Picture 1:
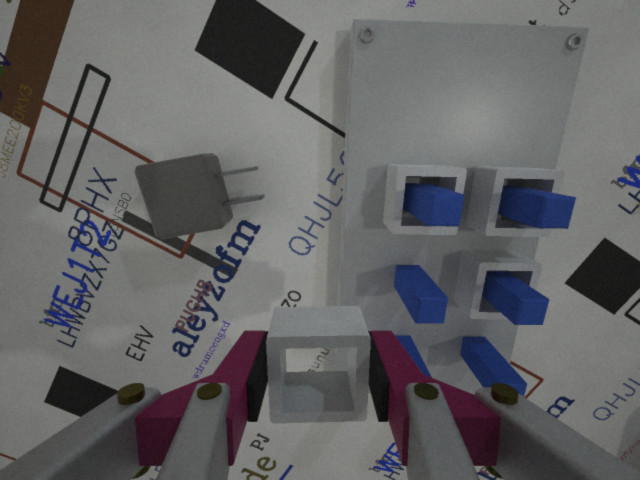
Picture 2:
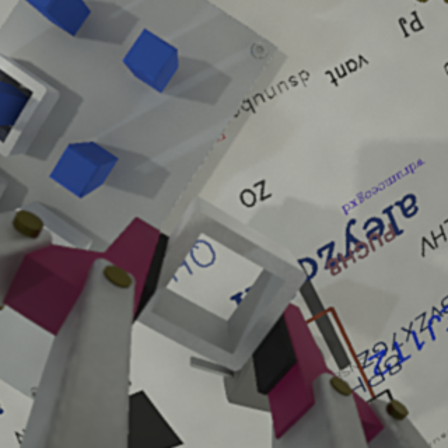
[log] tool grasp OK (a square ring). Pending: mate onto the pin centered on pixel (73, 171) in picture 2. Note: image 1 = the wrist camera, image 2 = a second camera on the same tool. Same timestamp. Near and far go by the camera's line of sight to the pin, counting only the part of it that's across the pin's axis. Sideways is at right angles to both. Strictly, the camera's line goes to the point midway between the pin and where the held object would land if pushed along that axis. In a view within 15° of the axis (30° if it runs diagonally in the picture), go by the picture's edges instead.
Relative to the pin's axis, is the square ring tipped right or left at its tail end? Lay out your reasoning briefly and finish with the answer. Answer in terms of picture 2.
Leading end at (214, 270)
10 mm back along its center line: (216, 285)
If it were straight, that would be at (218, 284)
The difference has a component of 1.6 px left
At about 4.67 px/mm, that's 1.6 / 4.67 = 0.3 mm
Its tail end leans asin(0.3 / 10) = 2° that way, so its leading end points right
Answer: left
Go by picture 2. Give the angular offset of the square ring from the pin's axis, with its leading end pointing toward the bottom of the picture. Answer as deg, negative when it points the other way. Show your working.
Leading end at (214, 270)
10 mm back along its center line: (216, 285)
If it were straight, that would be at (218, 284)
The difference has a component of 0.9 px toward the bottom of the picture
At about 4.3 px/mm, that's 0.9 / 4.3 = 0.2 mm
Its tail end leans asin(0.2 / 10) = 1° that way, so its leading end points toward the top of the picture
Answer: -1
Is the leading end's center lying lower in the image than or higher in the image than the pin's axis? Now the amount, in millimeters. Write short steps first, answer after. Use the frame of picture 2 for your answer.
Leading end at (214, 270), pin at (73, 171)
Gap along the axis ≈ 18.0 mm
Pushed straight on, it lands at (209, 249)
Its miss has a component of 78.3 px toward the bottom of the picture
Scale that way ≈ 3.59 px/mm
Offset = 78.3 / 3.59 = 21.8 mm
Answer: 21.8 mm lower
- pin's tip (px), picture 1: (432, 311)
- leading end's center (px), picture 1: (316, 344)
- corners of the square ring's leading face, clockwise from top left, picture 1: (273, 306), (360, 305), (357, 379), (276, 381)
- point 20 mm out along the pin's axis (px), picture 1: (455, 344)
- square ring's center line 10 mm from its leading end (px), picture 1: (317, 364)
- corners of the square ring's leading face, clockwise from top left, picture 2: (195, 194), (291, 250), (231, 337), (137, 286)
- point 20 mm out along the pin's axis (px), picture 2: (52, 179)
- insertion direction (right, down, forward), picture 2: [-0.07, -0.02, 1.00]
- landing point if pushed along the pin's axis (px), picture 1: (316, 314)
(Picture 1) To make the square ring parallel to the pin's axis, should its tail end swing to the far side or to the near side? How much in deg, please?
2° to the far side
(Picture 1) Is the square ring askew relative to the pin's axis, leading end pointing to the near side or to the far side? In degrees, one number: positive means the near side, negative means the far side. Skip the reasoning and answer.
-2
